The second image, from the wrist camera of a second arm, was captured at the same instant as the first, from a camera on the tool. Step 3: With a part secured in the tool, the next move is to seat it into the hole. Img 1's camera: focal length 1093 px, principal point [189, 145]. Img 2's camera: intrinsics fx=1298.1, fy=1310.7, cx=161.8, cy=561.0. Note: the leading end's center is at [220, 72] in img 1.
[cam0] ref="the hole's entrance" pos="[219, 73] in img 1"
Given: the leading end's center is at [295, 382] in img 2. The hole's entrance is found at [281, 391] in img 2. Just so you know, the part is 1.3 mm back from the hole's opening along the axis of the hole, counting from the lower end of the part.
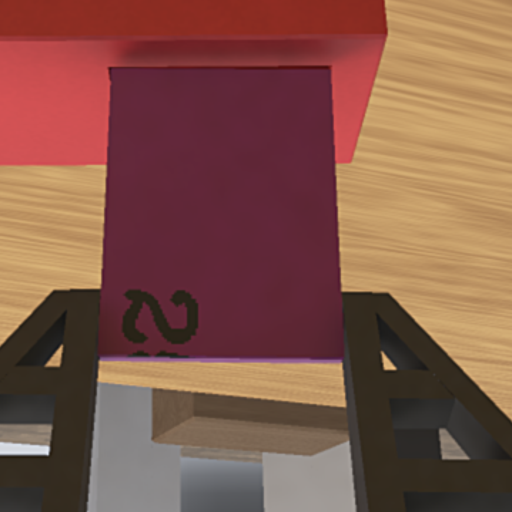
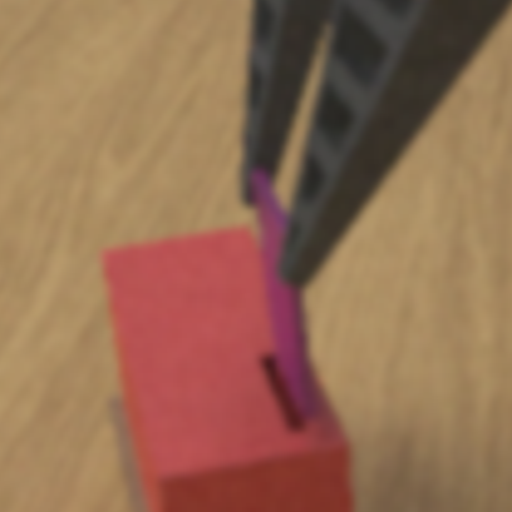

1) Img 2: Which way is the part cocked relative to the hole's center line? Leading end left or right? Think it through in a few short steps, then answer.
Leading end at [295, 382]
30 mm back along its center line: [274, 212]
If it were straight, that would be at [285, 211]
The difference has a component of 11.3 px left
At about 6.63 px/mm, that's 11.3 / 6.63 = 1.7 mm
Its tail end leans asin(1.7 / 30) = 3° that way, so its leading end points right
Final answer: Right

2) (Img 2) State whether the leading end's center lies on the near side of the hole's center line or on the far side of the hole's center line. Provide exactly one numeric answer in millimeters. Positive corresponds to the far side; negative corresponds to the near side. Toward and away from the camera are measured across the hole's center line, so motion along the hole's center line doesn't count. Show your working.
Img 2: leading end at [295, 382], hole at [281, 391]
Img 1: leading end at [220, 72], hole at [219, 73]
Let g be the gap along the axis, d the offset away from img 2's camera, and s the offset to the right in img 2
s ≈ 2.3 mm
In img 2 it looks 1.3 mm out along the axis: 0.85 g + 0.53 d = 1.3
In img 1 it looks 0.1 mm across the axis (right is positive): -0.98 d + 0.22 s = 0.1
Solving: g = 1.3 mm, d = 0.4 mm
Final answer: 0.4

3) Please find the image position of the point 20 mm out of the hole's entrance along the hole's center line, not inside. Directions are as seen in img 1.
[222, 237]

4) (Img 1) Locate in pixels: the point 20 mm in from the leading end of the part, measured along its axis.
[220, 244]

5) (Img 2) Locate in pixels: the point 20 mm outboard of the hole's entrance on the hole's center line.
[274, 282]

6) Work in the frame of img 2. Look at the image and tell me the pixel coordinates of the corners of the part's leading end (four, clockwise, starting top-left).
[273, 349], [285, 347], [318, 419], [305, 421]

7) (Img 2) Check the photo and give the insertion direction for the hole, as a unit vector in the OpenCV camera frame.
[0.11, 0.77, 0.63]

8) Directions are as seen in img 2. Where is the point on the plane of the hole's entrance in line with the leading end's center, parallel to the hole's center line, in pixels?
[295, 389]

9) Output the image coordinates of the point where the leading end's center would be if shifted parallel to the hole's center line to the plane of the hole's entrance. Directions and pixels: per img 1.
[220, 62]
